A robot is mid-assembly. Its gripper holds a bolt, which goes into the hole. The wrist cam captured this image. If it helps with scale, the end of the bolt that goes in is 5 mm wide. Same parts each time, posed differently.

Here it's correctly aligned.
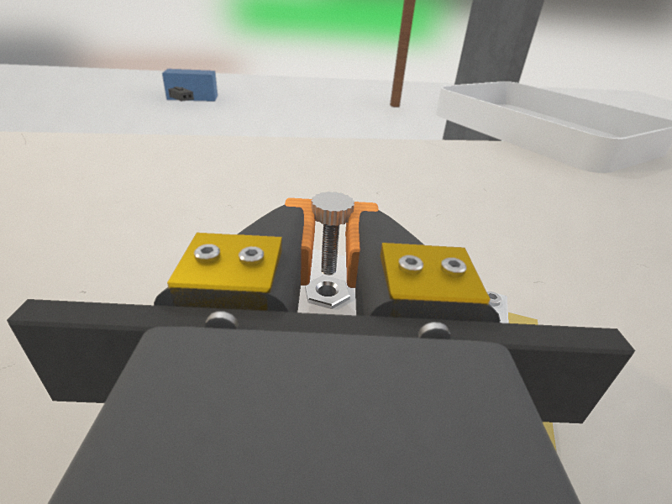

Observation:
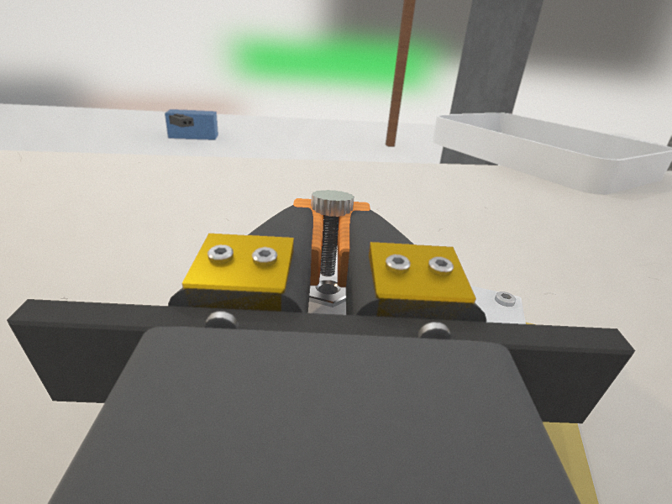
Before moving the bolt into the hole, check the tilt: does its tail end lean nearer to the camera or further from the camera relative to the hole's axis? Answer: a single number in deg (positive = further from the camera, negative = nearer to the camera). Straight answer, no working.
6
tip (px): (327, 273)

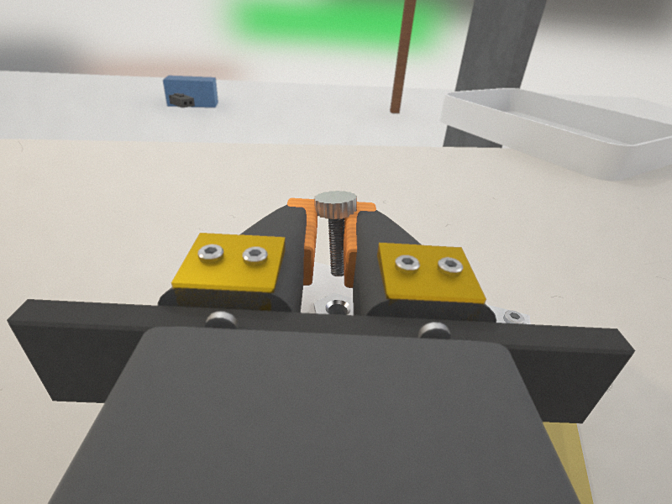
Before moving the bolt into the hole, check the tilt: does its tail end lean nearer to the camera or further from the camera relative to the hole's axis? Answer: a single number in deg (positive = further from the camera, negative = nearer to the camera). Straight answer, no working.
8
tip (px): (338, 273)

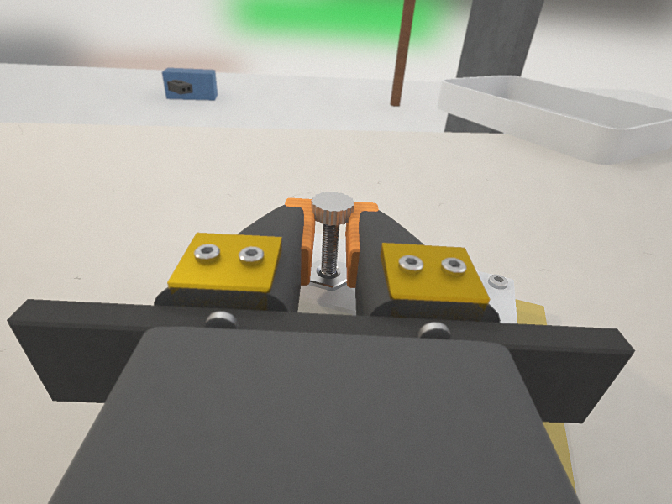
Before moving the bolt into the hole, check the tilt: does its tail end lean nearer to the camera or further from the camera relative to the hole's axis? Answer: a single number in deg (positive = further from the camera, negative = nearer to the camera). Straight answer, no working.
0
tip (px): (328, 270)

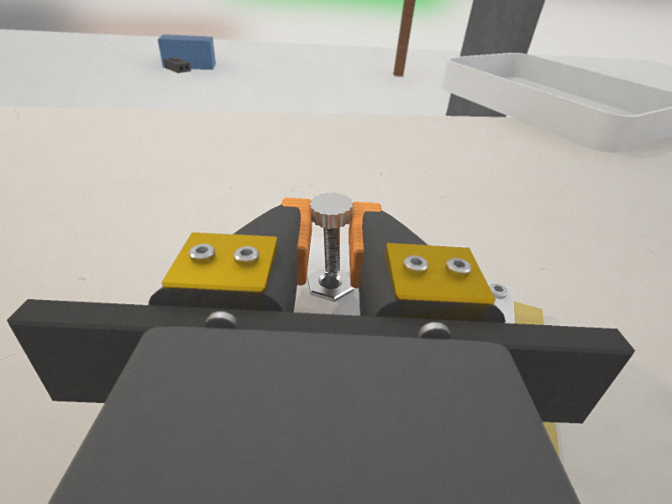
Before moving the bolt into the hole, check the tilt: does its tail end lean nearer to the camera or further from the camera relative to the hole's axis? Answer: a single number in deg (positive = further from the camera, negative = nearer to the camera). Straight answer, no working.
0
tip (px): (332, 269)

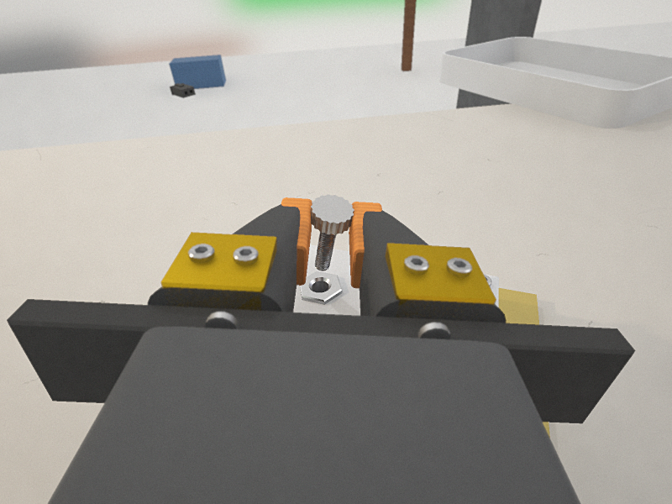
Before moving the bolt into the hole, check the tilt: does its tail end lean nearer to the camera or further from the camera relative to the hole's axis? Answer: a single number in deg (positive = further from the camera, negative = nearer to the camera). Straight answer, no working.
-10
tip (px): (322, 265)

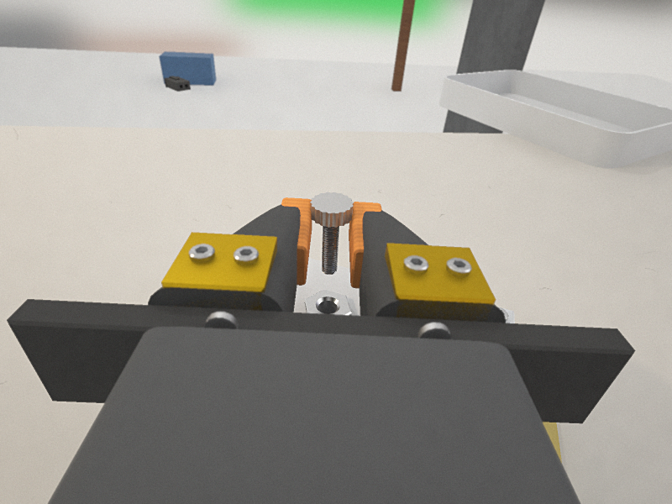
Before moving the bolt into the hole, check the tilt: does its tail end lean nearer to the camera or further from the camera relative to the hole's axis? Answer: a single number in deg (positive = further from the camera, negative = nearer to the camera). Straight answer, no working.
0
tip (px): (329, 270)

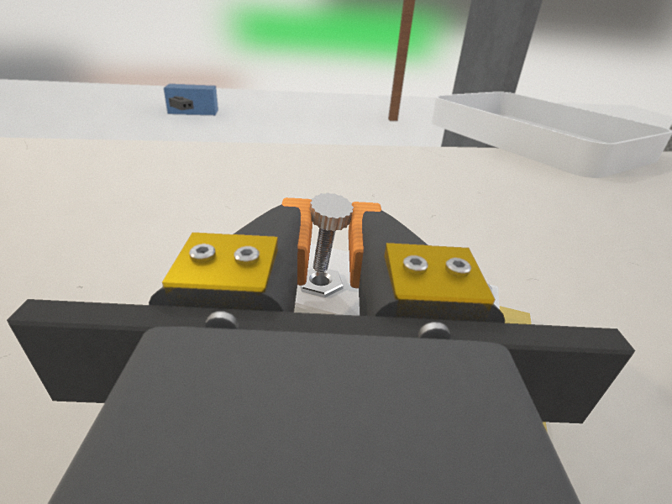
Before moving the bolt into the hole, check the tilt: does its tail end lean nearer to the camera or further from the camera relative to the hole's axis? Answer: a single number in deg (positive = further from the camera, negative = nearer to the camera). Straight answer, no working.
-9
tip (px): (320, 267)
